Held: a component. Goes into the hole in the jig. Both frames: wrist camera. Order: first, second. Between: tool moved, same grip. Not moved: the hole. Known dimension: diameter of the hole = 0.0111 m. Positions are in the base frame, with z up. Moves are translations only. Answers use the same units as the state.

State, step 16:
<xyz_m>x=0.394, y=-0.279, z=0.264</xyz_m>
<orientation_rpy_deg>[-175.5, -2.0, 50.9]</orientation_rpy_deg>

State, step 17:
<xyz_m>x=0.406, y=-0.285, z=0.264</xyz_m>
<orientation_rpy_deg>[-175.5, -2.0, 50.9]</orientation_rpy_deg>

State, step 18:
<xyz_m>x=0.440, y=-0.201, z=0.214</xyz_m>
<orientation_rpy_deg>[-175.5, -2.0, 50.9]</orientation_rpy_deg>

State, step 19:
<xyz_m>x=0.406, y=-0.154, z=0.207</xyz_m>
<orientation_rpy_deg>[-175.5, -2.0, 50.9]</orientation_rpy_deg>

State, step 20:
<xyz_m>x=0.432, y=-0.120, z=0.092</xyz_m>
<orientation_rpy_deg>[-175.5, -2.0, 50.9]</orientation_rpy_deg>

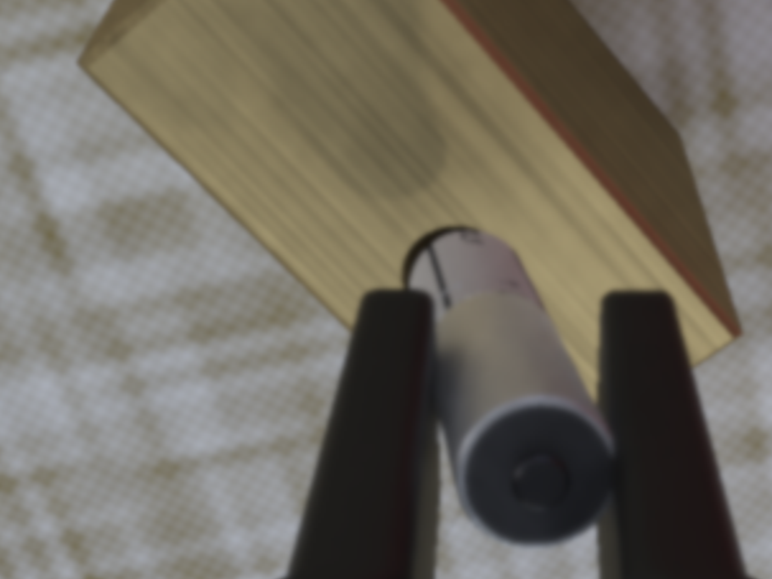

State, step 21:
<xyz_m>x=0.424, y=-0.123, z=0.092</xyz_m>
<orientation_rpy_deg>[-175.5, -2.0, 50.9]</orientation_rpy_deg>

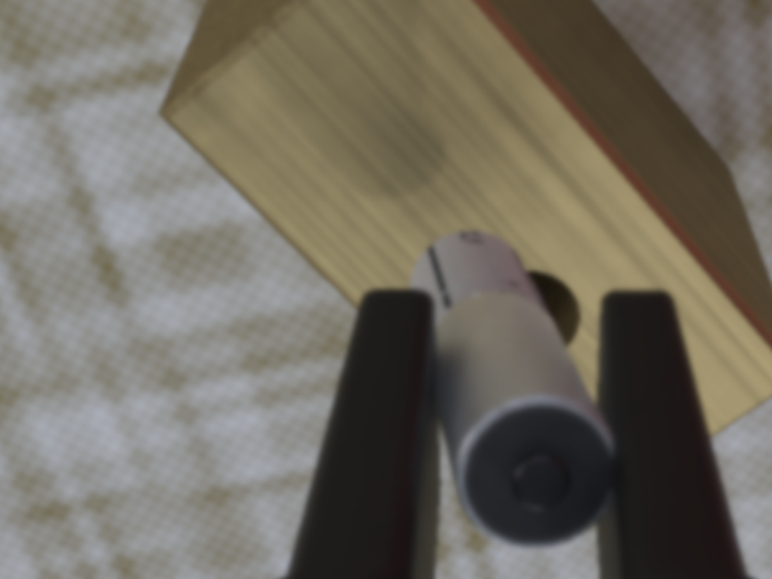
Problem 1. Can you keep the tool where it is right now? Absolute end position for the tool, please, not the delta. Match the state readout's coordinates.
x=0.424, y=-0.123, z=0.092
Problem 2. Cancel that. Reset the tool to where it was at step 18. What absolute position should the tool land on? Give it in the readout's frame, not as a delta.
x=0.440, y=-0.201, z=0.214
